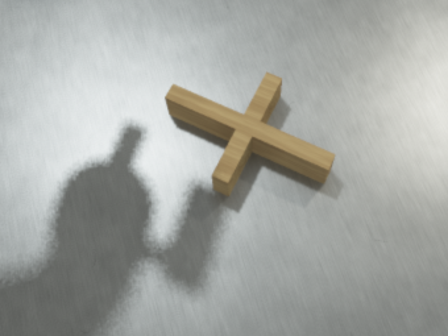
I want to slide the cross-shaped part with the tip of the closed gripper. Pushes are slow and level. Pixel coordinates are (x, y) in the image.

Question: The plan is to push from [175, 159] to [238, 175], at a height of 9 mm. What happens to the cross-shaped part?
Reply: It slides, and turns counterclockwise by about 15° (seen from above).
